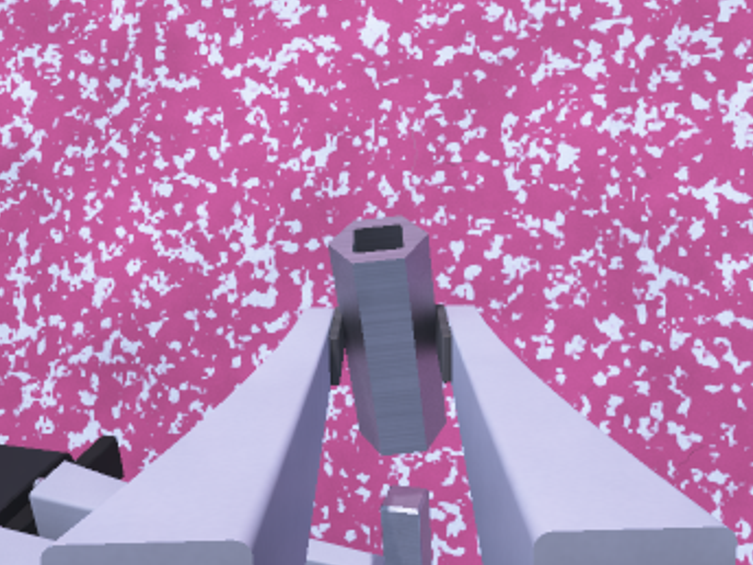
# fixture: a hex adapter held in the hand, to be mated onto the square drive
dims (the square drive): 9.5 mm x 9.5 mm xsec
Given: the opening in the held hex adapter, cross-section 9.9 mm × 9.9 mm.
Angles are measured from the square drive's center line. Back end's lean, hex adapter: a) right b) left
b
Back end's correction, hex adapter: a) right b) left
a
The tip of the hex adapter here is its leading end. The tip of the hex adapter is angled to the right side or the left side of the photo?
It is angled to the right side.
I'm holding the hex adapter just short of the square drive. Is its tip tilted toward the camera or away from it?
Away from the camera.
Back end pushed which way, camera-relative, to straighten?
Away from the camera.
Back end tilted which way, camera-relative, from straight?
Toward the camera.
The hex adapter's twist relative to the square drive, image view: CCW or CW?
CCW
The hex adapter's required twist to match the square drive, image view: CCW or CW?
CW
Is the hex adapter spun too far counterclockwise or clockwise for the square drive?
Counterclockwise
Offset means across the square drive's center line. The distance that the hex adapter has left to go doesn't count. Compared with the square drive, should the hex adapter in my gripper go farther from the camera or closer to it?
It should go closer to the camera.
